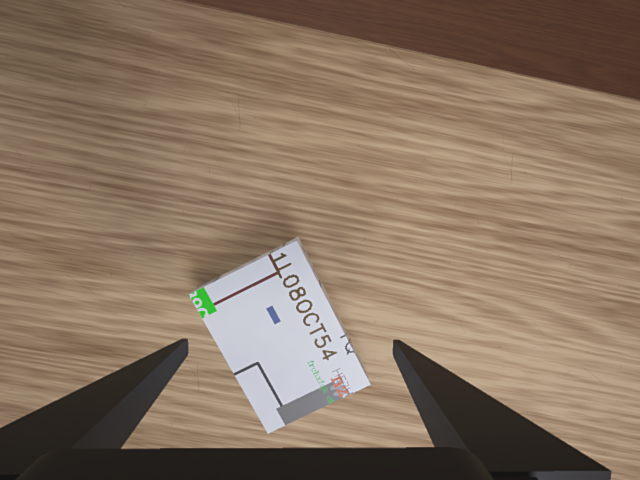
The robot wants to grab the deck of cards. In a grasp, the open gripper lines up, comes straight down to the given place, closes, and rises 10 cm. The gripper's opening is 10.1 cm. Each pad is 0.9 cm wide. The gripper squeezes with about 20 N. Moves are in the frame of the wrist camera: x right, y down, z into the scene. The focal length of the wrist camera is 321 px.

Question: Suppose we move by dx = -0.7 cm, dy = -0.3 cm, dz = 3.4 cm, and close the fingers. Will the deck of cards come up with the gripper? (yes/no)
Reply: yes
